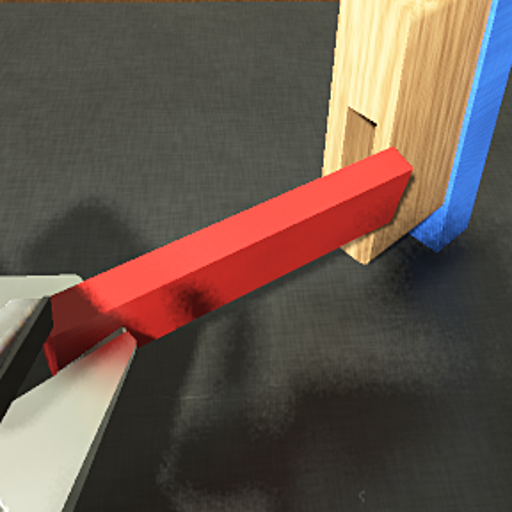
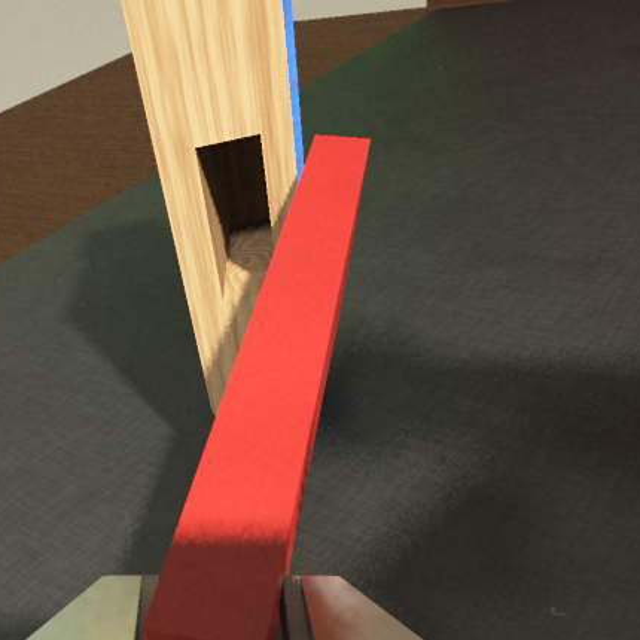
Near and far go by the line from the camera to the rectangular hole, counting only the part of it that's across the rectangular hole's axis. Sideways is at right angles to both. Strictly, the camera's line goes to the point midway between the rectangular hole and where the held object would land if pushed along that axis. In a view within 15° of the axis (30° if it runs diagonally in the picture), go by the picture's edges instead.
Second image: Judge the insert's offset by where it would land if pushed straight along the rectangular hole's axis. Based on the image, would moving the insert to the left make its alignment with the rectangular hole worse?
No

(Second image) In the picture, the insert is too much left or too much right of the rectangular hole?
Too much right

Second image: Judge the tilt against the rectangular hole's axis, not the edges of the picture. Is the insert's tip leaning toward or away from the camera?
It's leaning toward the camera.

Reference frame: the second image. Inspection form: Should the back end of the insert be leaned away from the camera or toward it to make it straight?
The back end should be leaned 2° toward the camera.

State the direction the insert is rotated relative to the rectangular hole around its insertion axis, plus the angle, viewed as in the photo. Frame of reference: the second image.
clockwise, 12°

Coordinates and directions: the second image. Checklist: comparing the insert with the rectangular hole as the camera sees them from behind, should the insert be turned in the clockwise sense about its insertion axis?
No

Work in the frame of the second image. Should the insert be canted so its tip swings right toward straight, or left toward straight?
Left
